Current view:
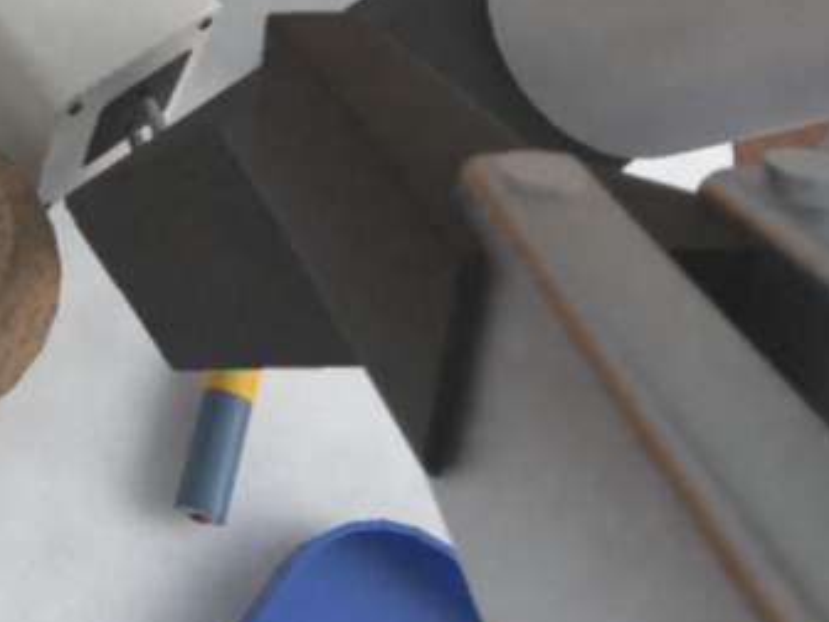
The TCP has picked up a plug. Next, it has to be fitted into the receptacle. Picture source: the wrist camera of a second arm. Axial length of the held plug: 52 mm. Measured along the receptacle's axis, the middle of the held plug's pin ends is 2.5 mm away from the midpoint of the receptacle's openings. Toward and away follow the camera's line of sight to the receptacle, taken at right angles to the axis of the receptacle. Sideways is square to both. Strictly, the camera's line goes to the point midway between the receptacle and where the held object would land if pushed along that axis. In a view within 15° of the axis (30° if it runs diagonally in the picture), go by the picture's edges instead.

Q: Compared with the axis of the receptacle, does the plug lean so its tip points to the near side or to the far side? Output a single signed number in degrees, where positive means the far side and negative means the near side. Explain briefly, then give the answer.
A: If it were straight, the plug would be seen about 76° from end-on
It's seen about 69° from end-on
Its rear end leans 76 - 69 = 7° to the near side, so its tip points to the far side
Answer: 7
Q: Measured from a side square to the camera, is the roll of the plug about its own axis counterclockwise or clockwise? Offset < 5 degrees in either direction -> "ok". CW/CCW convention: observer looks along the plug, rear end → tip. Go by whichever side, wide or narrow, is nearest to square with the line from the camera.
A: clockwise
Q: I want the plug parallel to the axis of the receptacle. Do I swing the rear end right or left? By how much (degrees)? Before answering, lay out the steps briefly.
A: Tip at [139, 118]
10 mm back along its center line: [154, 150]
If it were straight, that would be at [164, 145]
The difference has a component of 10.0 px left
At about 3.85 px/mm, that's 10.0 / 3.85 = 2.6 mm
Its rear end leans asin(2.6 / 10) = 15° that way, so its tip points right
Answer: 15 degrees right
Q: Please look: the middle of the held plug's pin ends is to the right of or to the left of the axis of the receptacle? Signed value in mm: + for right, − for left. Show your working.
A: Tip at [139, 118], receptacle at [135, 110]
Gap along the axis ≈ 2.5 mm
Pushed straight in, it lands at [133, 111]
Its miss has a component of 1.6 px left
Scale that way ≈ 3.79 px/mm
Offset = 1.6 / 3.79 = 0.4 mm
Answer: -0.4
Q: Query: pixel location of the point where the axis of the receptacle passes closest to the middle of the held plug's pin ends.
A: [141, 117]
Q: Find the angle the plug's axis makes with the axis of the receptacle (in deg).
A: 17
